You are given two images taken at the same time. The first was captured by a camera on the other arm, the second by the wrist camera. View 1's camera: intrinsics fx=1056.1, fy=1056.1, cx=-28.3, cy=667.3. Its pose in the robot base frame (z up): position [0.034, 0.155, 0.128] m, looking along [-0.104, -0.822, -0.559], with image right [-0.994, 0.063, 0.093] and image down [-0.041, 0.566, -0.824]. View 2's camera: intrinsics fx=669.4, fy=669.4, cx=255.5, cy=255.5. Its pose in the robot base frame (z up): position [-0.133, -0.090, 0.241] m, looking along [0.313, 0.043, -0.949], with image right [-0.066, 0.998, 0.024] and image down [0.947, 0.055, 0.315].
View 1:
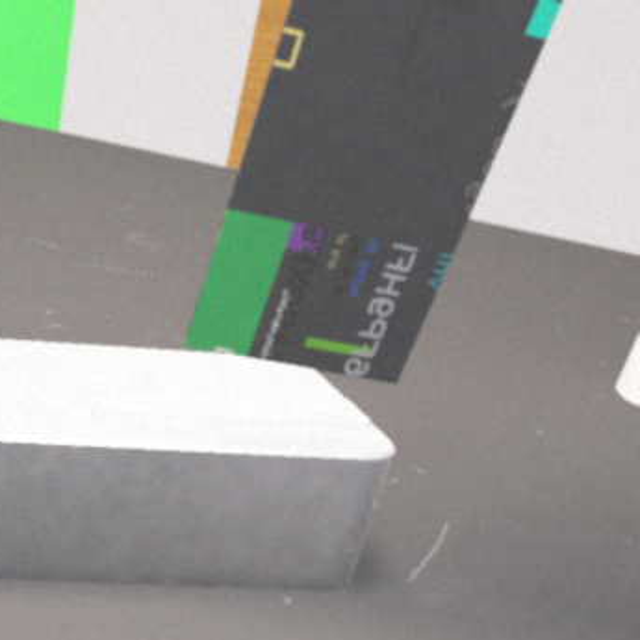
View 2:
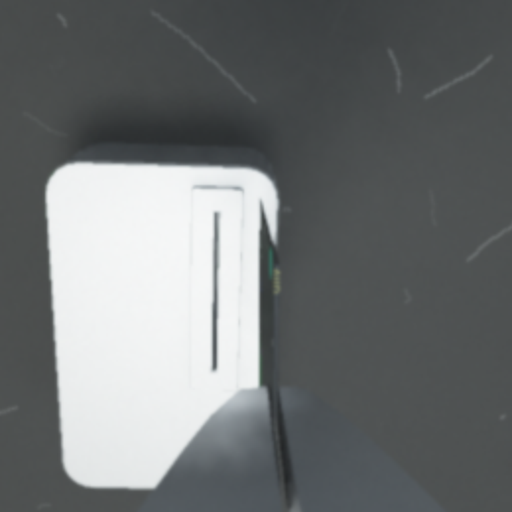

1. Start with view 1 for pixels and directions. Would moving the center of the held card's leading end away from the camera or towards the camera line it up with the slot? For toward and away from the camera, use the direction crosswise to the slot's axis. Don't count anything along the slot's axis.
away

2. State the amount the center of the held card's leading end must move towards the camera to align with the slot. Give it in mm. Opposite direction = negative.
-9.3

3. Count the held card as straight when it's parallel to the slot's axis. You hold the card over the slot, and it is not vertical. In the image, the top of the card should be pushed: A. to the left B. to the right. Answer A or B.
A

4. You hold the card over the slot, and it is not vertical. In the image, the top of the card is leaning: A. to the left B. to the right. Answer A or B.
B

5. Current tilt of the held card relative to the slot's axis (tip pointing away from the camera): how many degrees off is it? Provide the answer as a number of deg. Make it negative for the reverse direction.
-3

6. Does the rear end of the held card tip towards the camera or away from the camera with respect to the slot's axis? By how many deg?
away, 3°
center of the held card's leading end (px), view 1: (292, 365)
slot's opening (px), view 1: (228, 402)
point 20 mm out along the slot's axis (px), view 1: (247, 320)
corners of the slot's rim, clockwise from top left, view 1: (124, 395), (327, 407), (329, 409), (125, 397)
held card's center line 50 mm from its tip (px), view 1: (381, 128)
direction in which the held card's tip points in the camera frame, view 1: [-0.20, 0.82, 0.54]
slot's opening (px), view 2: (215, 294)
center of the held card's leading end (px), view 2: (259, 288)
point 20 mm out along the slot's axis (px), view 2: (213, 320)
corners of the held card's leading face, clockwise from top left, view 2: (258, 202), (261, 202), (260, 370), (257, 370)
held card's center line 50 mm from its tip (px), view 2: (266, 346)
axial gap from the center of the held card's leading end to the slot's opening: 14.3 mm
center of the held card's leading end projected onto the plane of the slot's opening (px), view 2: (258, 272)
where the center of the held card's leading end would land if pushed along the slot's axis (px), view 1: (276, 424)
